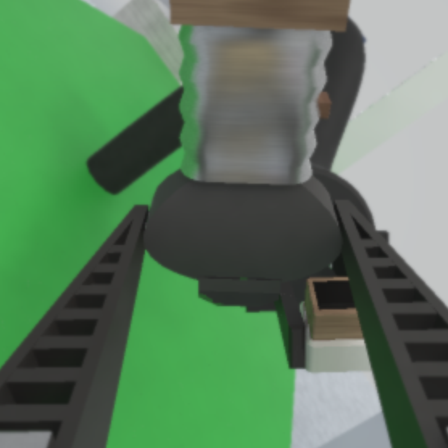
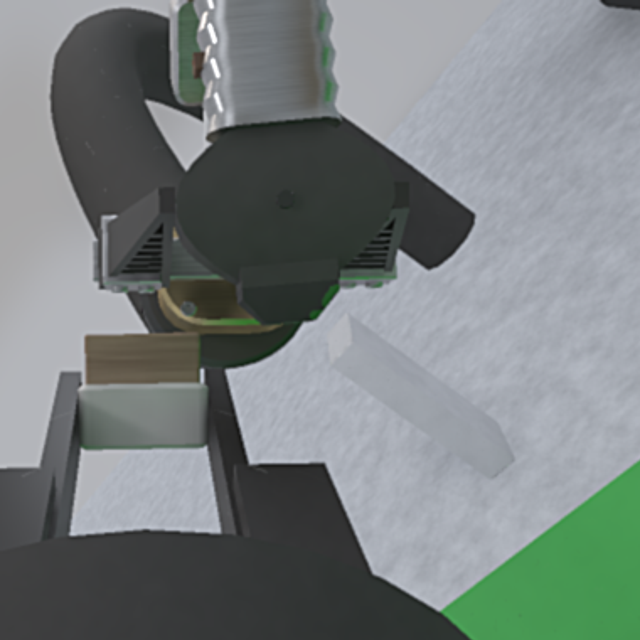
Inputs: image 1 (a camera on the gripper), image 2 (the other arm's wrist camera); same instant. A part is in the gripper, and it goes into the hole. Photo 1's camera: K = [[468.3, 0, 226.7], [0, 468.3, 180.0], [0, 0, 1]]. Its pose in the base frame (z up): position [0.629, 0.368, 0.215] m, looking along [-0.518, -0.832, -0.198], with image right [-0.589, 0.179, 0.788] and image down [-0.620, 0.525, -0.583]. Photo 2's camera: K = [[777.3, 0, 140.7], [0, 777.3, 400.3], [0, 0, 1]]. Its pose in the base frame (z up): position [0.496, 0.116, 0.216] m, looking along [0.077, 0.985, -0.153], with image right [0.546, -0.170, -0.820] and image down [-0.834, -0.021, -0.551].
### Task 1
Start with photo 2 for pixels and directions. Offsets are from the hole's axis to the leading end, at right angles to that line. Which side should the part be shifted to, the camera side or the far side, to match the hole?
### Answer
The camera side, 5.7 mm.
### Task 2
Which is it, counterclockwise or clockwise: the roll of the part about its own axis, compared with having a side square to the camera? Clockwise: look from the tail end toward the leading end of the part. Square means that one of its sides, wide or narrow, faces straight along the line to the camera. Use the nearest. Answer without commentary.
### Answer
counterclockwise
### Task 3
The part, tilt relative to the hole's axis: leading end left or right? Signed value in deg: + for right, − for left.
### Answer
+4
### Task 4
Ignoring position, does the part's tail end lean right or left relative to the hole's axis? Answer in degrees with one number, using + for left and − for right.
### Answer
+4
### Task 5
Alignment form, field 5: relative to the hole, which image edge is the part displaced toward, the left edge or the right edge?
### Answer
Right edge
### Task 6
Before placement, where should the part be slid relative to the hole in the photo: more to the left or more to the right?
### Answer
It should be slid more to the left.
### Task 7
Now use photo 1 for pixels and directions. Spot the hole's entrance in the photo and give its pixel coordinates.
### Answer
[352, 293]
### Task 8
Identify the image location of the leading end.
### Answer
[237, 298]
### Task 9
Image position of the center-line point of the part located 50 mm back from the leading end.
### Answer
[248, 135]
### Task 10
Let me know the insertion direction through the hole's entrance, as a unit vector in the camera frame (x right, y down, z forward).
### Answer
[0.04, 0.84, 0.54]
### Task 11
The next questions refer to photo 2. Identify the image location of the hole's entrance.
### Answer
[142, 335]
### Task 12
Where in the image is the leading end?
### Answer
[289, 323]
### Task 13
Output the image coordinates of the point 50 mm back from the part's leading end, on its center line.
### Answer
[269, 93]
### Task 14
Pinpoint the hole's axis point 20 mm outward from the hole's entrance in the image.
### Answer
[140, 242]
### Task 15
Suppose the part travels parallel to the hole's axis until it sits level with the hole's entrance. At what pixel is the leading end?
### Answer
[289, 333]
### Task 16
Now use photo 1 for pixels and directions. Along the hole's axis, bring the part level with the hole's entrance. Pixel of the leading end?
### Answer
[237, 304]
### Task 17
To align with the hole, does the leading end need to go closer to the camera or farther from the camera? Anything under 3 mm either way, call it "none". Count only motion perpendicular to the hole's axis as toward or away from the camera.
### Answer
farther
